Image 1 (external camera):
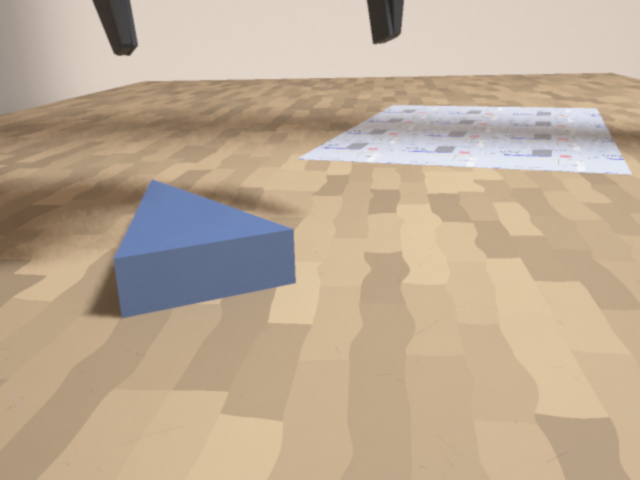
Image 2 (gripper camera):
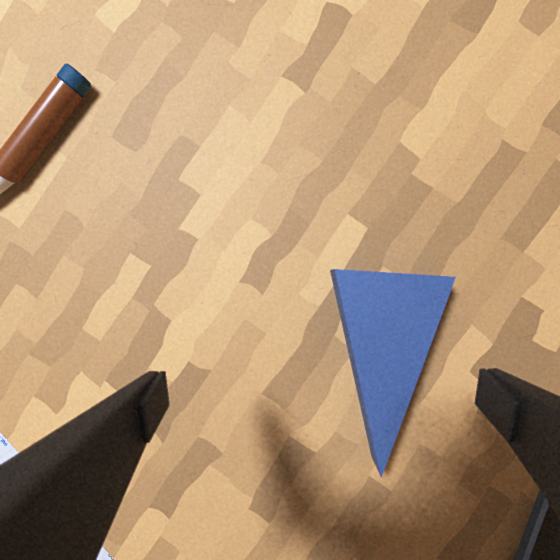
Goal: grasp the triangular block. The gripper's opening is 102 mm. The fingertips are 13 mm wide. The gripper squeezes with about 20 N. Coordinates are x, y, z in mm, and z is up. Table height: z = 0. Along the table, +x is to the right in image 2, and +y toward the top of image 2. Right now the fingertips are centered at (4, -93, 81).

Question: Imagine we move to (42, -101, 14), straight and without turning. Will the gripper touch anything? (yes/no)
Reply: no

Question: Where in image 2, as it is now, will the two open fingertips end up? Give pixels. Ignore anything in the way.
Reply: (283, 364) and (481, 362)

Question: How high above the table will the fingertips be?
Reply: 14 mm

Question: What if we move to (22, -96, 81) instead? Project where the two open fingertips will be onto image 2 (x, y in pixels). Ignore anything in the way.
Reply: (218, 398) and (529, 396)

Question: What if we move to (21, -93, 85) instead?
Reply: (213, 393) and (537, 391)

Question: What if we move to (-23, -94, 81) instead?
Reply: (87, 392) and (391, 390)

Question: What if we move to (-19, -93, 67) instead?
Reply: (118, 376) and (392, 374)

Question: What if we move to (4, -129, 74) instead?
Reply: (174, 483) and (465, 483)

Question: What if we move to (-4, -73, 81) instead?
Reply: (144, 330) and (451, 327)

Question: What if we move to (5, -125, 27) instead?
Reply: (206, 418) and (416, 418)
